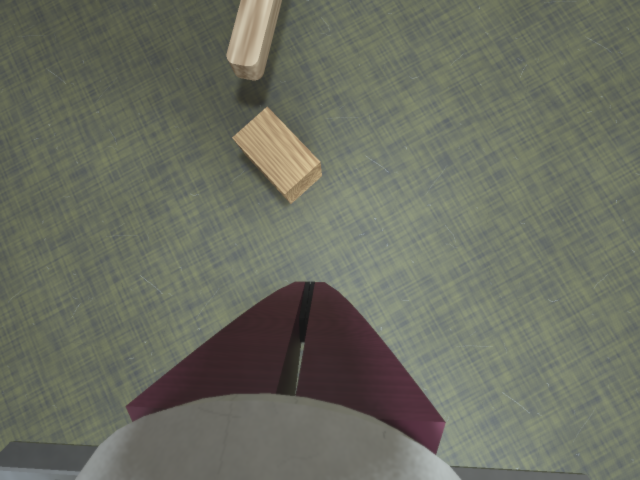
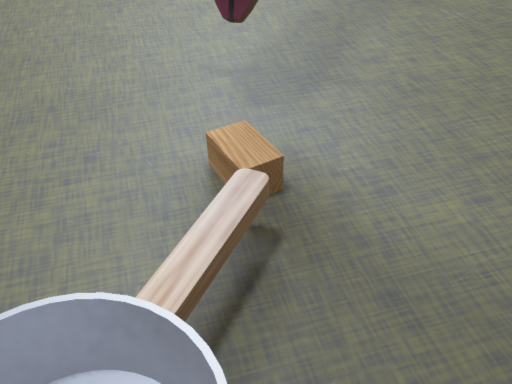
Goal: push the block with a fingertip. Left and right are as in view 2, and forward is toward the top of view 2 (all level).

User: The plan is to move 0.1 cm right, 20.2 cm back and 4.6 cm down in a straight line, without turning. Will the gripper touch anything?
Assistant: Yes.
